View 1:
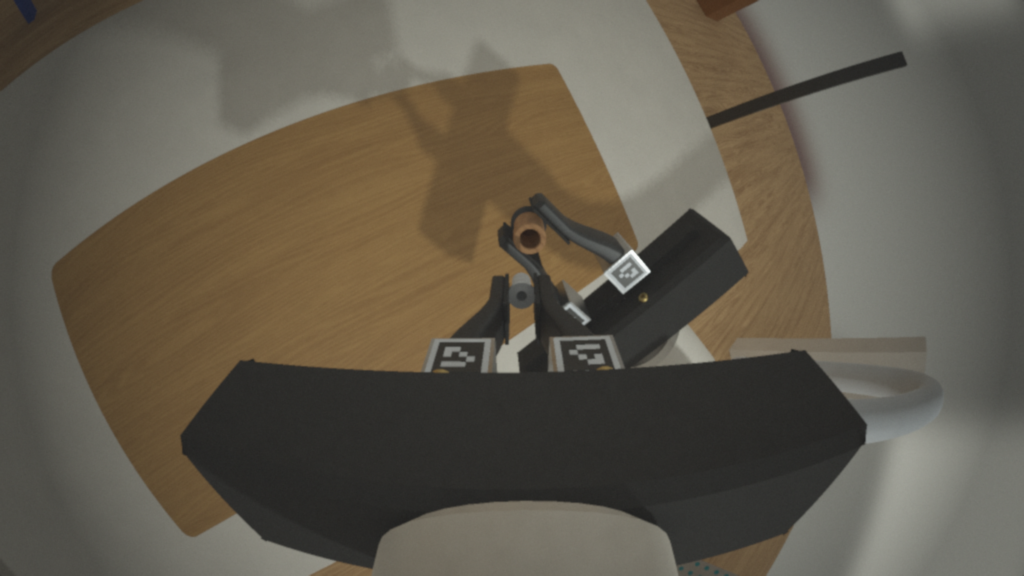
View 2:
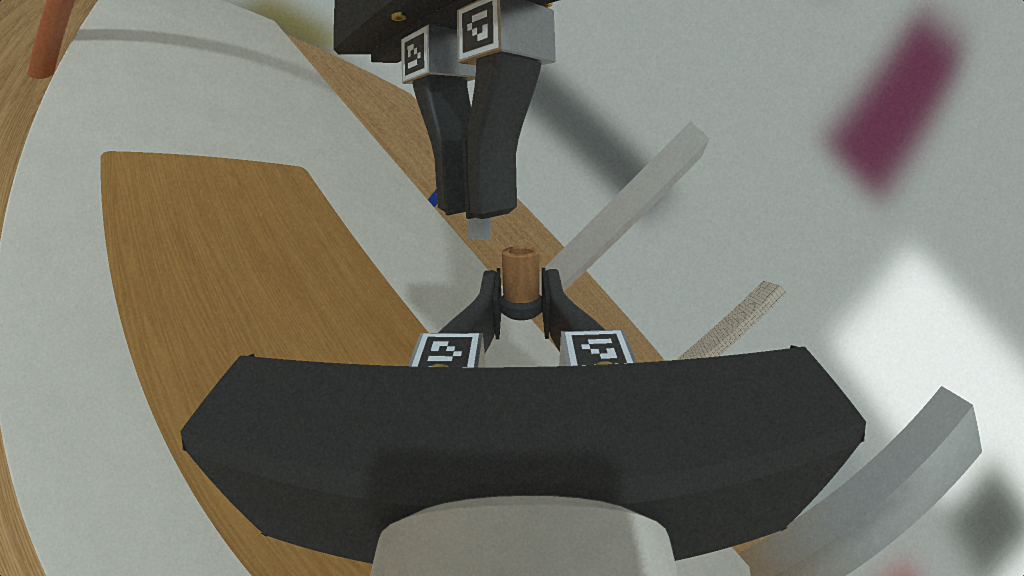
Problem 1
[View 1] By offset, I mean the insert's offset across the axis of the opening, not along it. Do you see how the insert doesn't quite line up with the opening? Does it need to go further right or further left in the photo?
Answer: It needs to go further right.
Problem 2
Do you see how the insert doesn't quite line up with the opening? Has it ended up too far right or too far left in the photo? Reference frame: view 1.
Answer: It's ended up too far left.
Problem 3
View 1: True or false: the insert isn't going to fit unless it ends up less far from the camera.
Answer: True
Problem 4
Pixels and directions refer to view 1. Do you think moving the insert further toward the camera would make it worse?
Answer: No
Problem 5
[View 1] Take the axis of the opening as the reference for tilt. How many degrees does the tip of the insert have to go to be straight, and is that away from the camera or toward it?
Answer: 8°, toward the camera
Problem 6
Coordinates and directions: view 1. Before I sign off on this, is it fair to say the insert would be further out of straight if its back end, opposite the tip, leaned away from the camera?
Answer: No
